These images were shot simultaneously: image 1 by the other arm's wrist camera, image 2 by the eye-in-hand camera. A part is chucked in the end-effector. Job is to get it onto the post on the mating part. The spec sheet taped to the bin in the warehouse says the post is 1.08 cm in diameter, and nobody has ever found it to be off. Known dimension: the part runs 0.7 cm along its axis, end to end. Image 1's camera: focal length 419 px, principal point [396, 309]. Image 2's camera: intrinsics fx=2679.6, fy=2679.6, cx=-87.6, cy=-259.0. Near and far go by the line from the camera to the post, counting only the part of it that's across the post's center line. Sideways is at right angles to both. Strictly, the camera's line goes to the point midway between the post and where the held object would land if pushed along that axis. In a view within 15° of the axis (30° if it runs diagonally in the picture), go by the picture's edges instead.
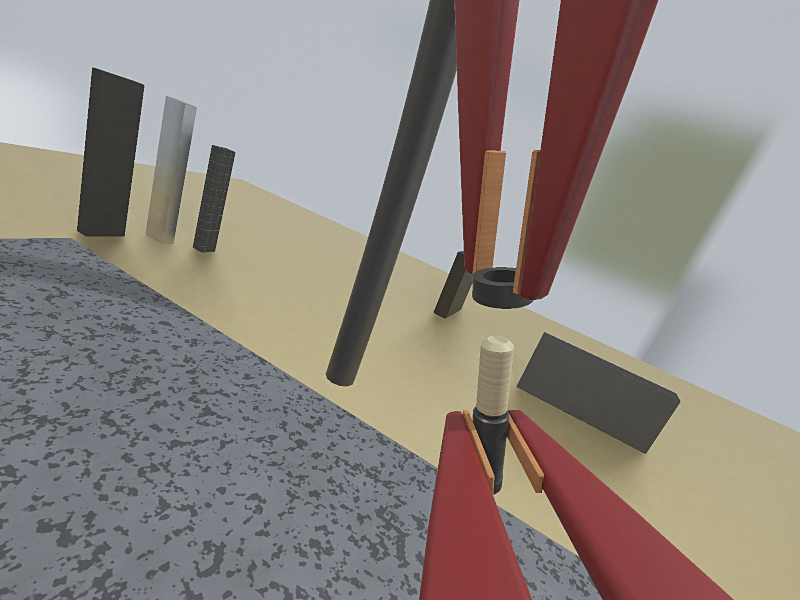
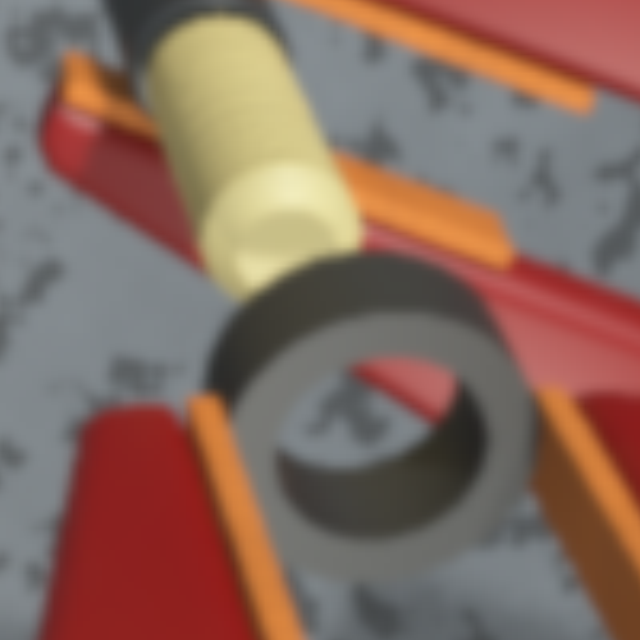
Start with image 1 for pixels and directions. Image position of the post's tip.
[497, 339]
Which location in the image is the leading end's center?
[502, 297]
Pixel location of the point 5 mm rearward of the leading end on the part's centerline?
[503, 282]
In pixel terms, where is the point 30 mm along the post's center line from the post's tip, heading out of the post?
[505, 251]
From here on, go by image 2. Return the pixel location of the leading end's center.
[353, 379]
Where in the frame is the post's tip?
[287, 253]
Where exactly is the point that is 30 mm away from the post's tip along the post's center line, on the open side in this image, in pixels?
[396, 514]
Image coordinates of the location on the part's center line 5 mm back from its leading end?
[372, 428]
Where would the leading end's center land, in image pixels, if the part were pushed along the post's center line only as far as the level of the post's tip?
[302, 258]
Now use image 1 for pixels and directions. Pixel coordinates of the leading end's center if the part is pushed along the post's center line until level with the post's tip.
[498, 340]
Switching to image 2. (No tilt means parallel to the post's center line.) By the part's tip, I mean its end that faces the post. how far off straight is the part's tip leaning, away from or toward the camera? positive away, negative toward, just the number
-3°
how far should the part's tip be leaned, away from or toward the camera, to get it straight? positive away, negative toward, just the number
+3°
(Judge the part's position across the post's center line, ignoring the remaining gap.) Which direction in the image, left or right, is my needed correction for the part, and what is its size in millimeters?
Left, 0.8 mm
